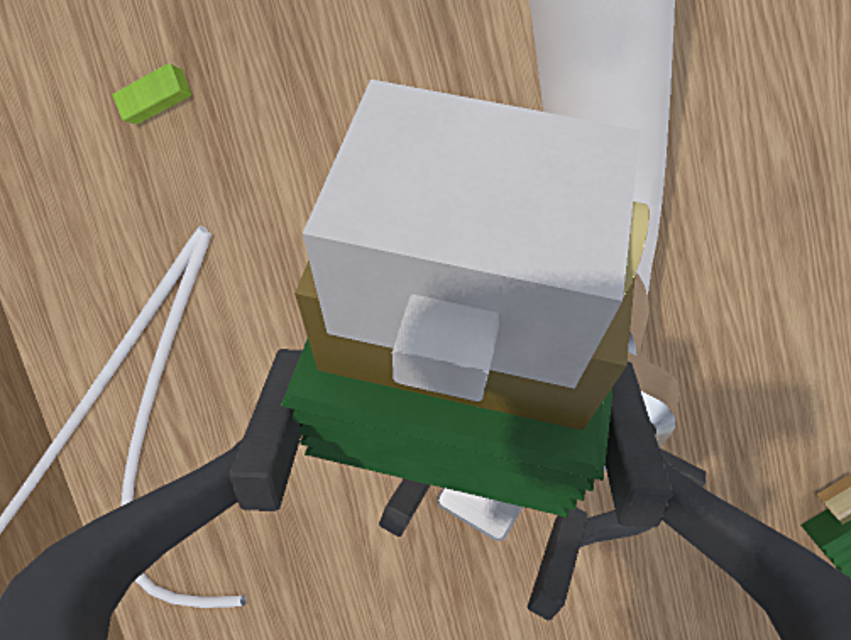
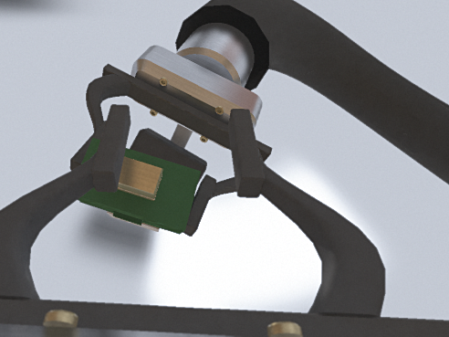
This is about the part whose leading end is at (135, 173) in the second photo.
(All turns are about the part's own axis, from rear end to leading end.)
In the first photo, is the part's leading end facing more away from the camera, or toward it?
Away

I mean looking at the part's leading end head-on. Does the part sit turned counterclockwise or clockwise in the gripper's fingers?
Counterclockwise
